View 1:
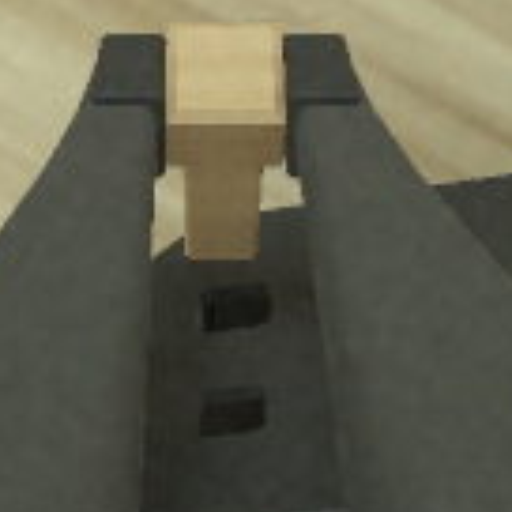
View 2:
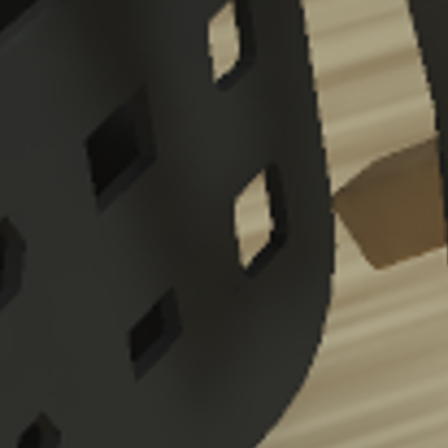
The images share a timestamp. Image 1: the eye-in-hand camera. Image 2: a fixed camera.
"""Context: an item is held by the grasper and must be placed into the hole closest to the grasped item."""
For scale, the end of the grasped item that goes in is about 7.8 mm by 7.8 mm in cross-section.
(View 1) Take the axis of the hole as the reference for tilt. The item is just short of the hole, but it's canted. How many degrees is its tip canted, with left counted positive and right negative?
+6.8°
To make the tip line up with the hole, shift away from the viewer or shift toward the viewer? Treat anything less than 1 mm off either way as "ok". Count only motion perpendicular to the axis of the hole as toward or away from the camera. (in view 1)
Away
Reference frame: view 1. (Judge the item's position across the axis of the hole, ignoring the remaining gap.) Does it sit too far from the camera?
No.
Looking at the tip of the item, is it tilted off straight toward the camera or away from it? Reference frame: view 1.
Away
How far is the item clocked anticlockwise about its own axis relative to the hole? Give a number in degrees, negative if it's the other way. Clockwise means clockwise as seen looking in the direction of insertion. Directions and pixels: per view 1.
-0.2
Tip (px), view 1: (220, 227)
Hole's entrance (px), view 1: (234, 306)
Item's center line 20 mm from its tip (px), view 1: (223, 128)
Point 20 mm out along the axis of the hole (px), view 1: (199, 151)
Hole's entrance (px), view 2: (262, 220)
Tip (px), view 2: (379, 213)
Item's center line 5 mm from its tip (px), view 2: (416, 200)
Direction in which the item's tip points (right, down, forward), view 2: [-0.74, 0.25, 0.63]
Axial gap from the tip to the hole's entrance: 12.1 mm
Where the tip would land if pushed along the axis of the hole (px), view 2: (253, 198)
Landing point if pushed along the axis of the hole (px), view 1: (241, 320)
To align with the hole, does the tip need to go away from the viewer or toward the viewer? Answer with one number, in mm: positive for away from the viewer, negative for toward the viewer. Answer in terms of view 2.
+2.2
